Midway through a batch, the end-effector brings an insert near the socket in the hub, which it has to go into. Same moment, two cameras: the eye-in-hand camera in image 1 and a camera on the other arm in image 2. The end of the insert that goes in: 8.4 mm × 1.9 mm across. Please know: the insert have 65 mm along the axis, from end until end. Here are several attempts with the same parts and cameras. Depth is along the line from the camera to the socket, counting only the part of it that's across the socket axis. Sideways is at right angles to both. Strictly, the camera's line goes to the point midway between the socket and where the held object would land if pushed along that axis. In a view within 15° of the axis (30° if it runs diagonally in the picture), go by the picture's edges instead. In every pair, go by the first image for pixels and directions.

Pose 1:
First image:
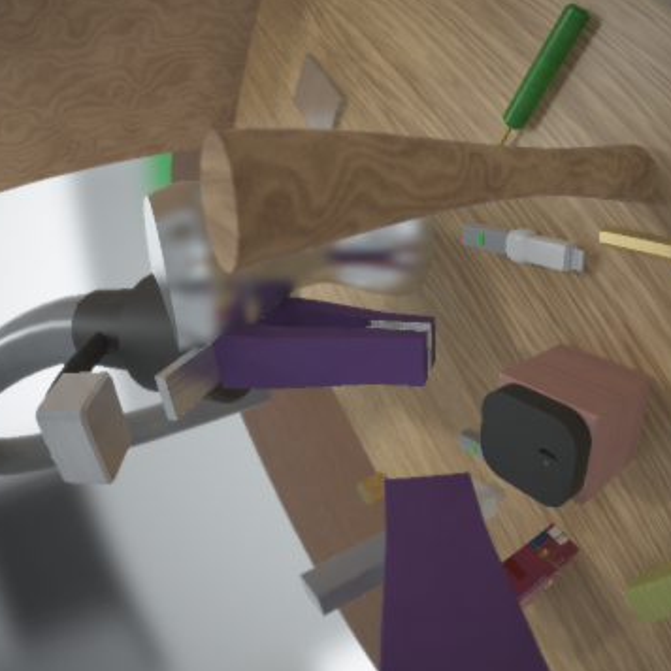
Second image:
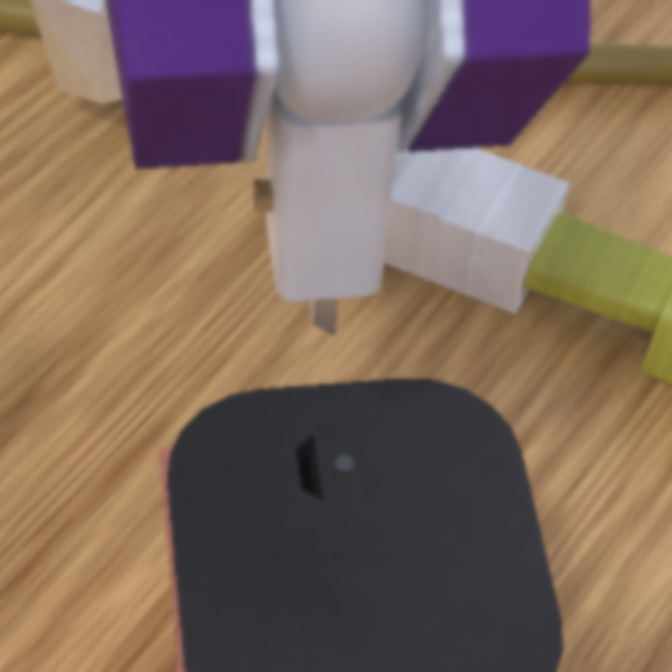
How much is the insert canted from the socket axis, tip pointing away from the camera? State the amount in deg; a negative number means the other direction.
0
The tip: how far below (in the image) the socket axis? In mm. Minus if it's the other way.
0
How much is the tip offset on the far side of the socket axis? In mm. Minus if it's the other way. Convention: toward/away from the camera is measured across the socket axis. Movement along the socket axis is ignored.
0

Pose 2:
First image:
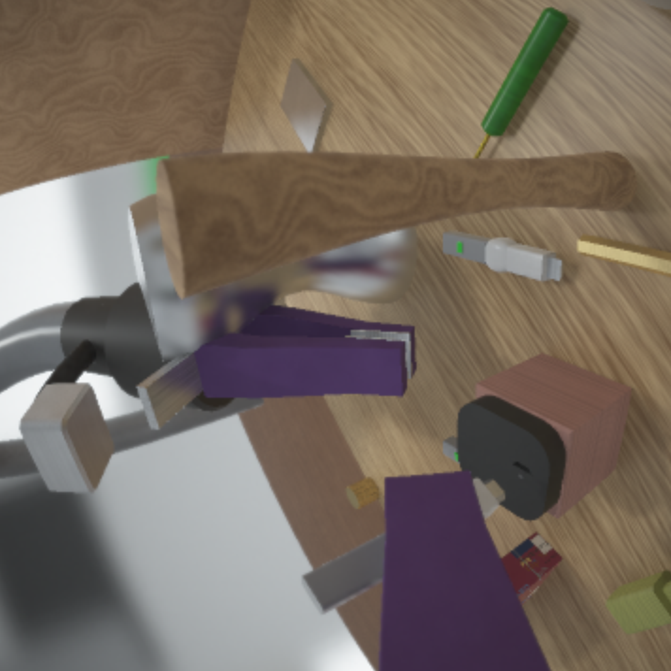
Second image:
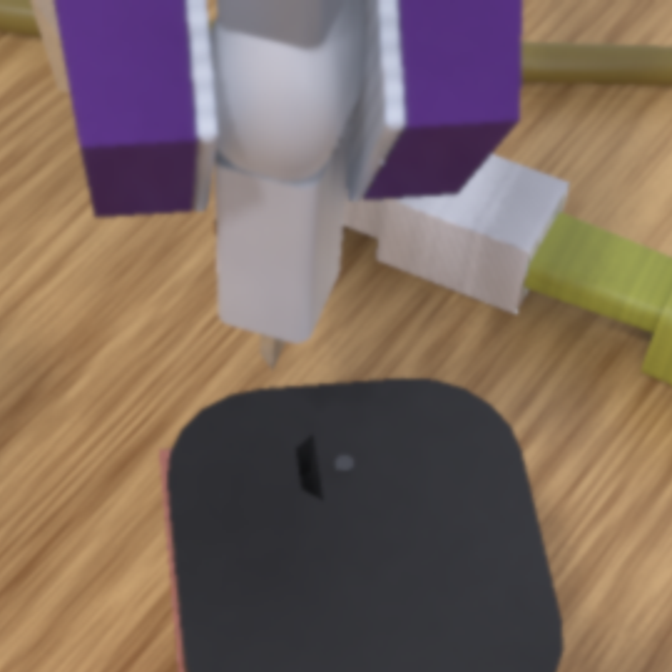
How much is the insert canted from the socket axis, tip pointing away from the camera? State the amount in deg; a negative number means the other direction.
0
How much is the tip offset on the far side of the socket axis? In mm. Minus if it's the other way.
-5

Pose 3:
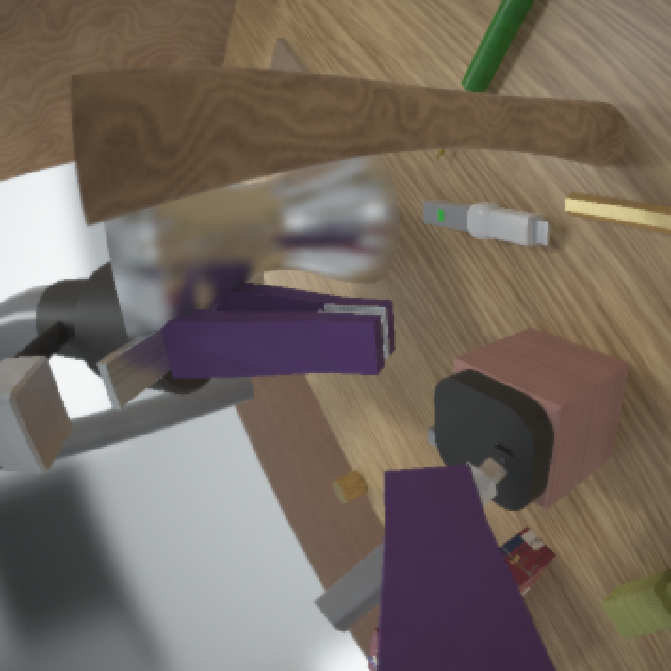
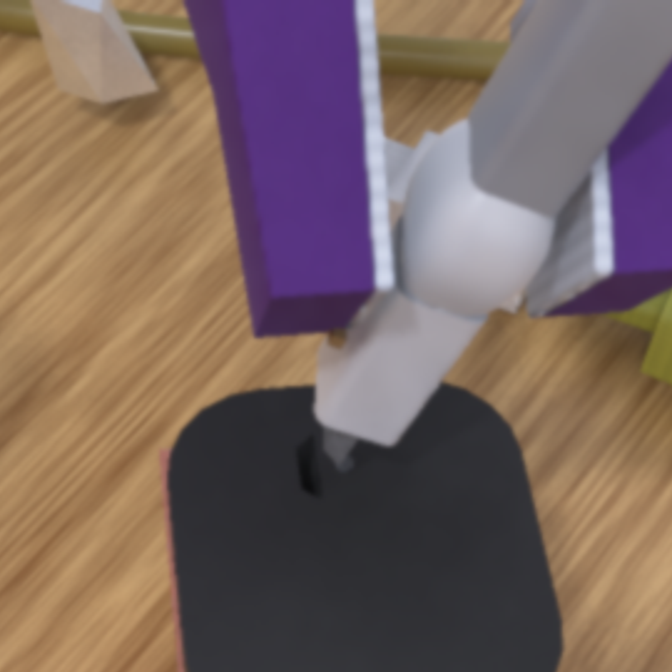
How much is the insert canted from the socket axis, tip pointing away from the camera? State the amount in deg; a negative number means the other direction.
-17
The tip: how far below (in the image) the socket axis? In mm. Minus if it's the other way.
2

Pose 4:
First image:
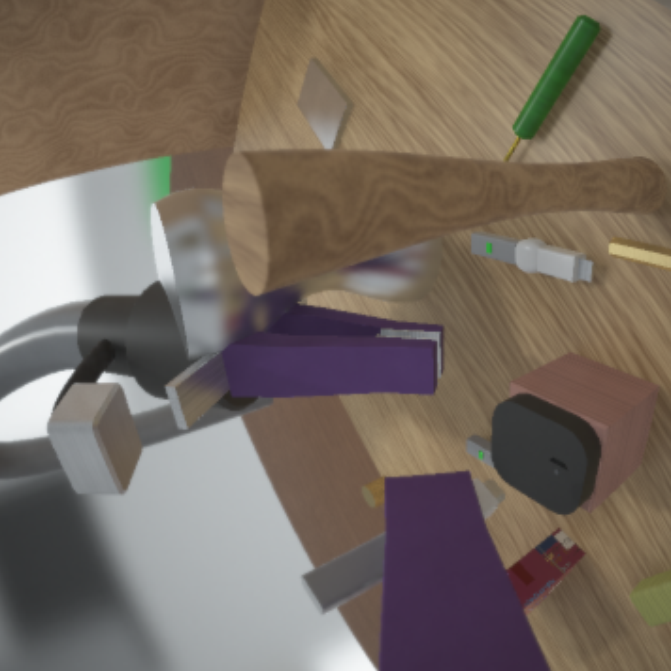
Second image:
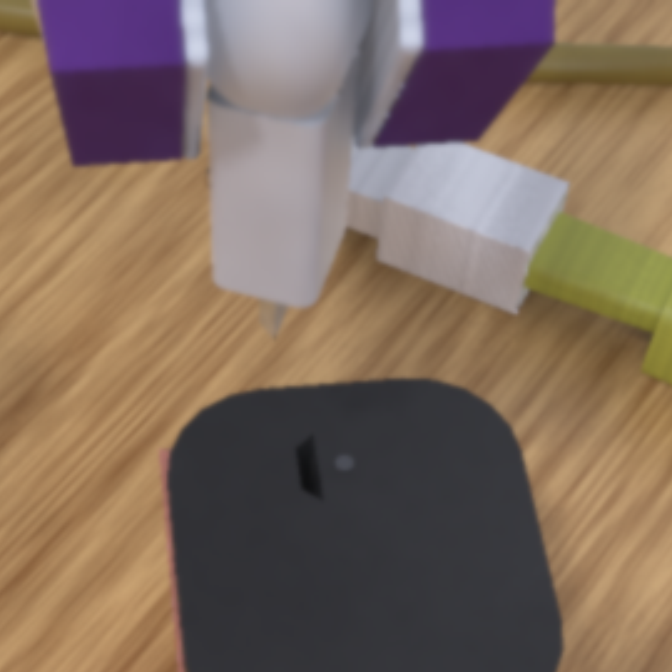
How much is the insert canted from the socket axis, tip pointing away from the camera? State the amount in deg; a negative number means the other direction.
0
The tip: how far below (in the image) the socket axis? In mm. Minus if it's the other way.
-5
